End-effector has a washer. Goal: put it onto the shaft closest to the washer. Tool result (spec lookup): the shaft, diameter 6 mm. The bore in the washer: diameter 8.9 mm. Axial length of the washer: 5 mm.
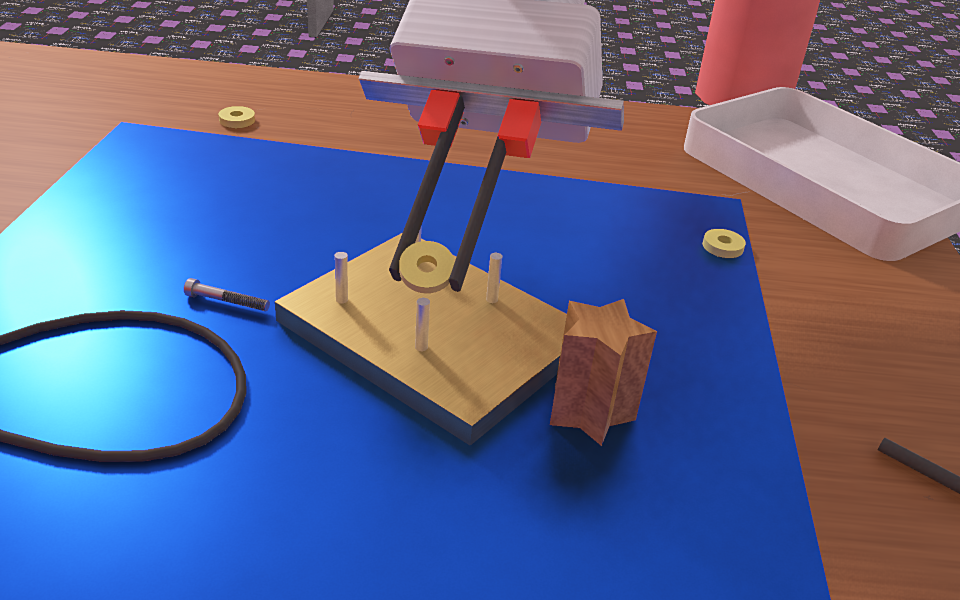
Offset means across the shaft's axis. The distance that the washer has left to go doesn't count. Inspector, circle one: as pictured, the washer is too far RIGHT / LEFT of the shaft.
Right
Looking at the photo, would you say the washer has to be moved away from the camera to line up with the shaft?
No
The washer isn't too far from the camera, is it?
Yes, it is.
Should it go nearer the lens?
Yes
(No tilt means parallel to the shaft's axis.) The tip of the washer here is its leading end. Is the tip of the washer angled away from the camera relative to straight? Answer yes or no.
yes
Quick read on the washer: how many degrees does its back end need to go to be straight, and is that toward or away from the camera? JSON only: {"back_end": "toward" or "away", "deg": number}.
{"back_end": "away", "deg": 24}
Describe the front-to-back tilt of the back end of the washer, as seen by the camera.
Leaning toward the camera
